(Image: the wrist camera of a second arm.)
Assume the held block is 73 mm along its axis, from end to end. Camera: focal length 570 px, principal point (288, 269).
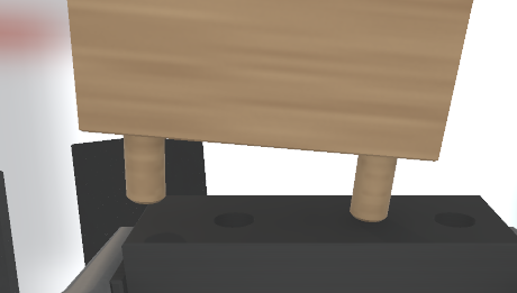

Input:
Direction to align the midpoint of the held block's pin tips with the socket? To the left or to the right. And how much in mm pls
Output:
Right, 15.8 mm
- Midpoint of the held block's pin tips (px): (258, 207)
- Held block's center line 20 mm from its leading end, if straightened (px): (255, 93)
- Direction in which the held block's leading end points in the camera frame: [-0.09, 0.87, 0.48]
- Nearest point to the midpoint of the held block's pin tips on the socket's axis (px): (344, 207)
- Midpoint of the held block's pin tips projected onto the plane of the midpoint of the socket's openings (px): (258, 218)
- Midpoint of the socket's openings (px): (344, 219)
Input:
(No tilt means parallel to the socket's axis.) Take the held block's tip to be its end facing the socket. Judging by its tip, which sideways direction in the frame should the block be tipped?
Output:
Right
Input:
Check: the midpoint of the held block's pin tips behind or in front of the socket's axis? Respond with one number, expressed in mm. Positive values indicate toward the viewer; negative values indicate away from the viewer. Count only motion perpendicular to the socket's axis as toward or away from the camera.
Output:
0.0
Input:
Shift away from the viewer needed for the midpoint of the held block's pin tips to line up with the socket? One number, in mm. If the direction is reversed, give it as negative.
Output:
0.0
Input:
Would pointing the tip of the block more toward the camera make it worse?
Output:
No
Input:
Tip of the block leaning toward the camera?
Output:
No
